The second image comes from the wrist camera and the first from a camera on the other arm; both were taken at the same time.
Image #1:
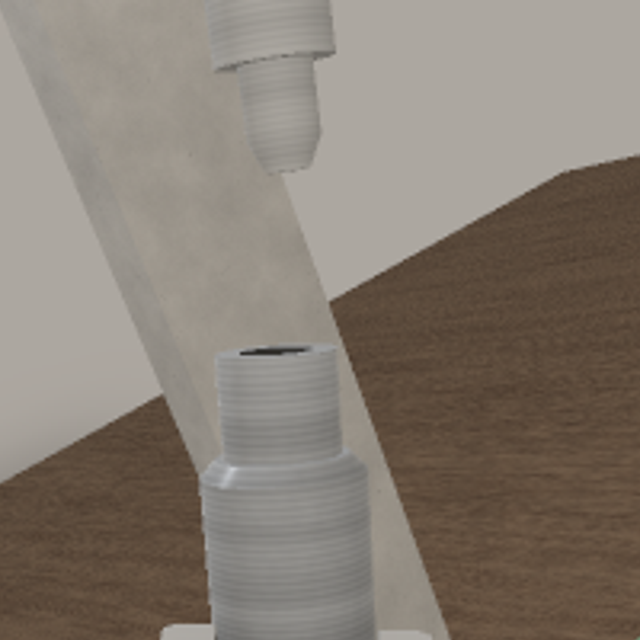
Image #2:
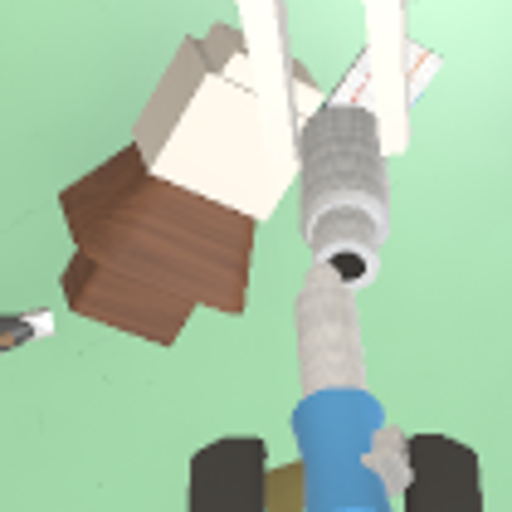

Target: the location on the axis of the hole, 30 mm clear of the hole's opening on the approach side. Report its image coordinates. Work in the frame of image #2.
(350, 472)
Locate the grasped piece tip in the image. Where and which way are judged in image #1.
(288, 171)
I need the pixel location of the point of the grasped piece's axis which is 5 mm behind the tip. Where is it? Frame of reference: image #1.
(274, 62)
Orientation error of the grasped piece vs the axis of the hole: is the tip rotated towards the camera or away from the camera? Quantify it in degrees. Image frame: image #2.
0.1 degrees away
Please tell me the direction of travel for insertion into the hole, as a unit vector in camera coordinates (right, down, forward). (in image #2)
[0.01, -0.70, 0.71]
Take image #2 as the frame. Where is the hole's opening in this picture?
(346, 266)
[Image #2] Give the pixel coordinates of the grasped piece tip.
(321, 270)
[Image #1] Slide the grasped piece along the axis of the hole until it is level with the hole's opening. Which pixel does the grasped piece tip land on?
(300, 364)
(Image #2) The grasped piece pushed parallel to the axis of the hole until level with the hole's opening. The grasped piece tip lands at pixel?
(321, 210)
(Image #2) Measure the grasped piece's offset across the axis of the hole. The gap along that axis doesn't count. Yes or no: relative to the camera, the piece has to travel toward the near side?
No
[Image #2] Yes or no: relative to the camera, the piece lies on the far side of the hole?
No
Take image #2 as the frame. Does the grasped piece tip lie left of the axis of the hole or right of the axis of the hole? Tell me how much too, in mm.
2.6 mm left
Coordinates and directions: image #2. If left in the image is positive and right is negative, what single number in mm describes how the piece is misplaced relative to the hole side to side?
+2.6 mm
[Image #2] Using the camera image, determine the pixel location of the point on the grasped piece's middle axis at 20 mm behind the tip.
(336, 412)
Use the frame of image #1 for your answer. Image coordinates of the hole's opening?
(275, 351)
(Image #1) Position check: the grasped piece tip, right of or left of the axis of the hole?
Right
